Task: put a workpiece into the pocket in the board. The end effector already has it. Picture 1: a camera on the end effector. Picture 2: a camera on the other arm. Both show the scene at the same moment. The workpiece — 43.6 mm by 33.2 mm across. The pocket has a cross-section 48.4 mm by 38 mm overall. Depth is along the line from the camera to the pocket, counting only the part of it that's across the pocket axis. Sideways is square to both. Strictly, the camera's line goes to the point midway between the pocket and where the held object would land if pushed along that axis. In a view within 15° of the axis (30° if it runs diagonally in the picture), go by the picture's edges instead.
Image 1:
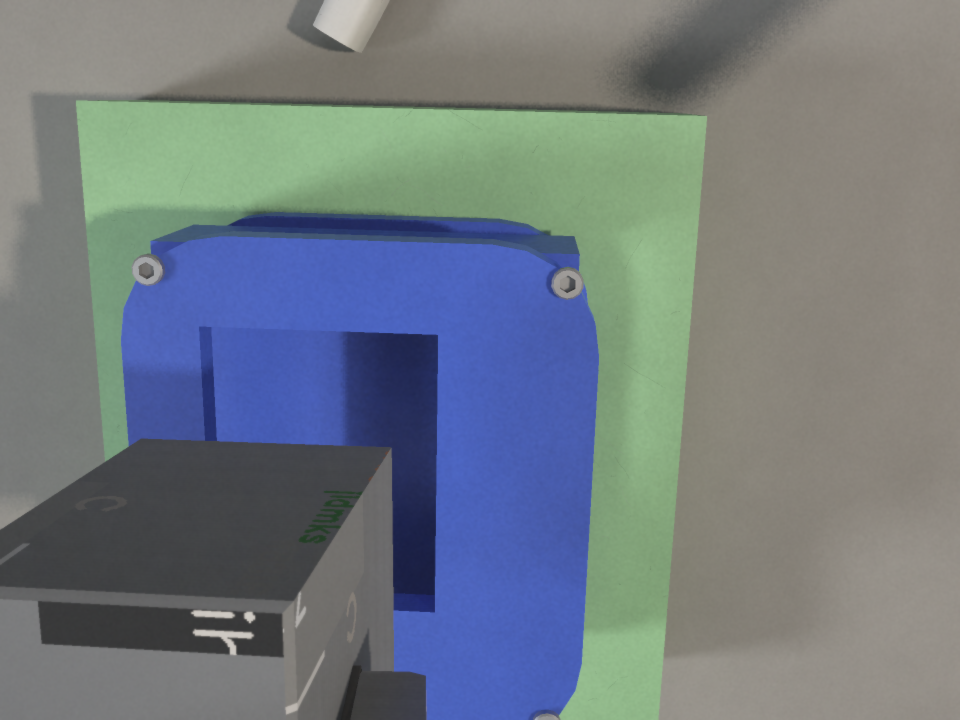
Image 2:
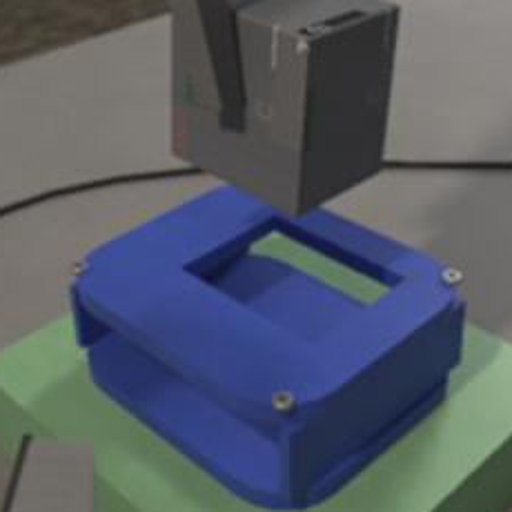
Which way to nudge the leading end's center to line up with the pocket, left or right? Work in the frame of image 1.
left

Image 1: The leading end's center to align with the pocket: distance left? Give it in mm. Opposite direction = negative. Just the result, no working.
2.3

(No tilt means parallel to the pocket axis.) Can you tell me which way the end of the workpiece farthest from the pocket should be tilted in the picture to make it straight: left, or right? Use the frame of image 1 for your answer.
Right

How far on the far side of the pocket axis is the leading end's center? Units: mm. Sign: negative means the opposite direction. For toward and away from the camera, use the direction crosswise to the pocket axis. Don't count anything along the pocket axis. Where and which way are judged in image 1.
4.7

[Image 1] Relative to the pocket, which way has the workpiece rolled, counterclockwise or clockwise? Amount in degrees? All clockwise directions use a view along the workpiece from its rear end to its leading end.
counterclockwise, 1 degree

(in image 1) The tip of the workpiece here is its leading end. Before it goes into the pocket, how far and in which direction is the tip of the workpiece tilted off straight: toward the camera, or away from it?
2° away from the camera
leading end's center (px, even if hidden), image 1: [272, 597]
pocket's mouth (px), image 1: [320, 474]
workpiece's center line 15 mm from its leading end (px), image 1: [234, 651]
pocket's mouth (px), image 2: [291, 273]
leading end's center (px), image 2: [274, 165]
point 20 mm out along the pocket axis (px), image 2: [290, 209]
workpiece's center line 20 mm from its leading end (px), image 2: [278, 95]
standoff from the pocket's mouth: 31.3 mm
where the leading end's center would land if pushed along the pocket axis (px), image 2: [277, 265]
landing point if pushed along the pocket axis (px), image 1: [321, 503]

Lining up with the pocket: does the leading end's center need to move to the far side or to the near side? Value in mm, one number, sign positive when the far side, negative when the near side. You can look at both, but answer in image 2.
-3.7

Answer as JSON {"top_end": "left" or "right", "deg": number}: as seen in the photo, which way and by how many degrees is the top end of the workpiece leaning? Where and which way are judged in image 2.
{"top_end": "right", "deg": 4}

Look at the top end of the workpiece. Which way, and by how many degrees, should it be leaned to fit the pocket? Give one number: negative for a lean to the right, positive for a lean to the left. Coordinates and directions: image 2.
+4°
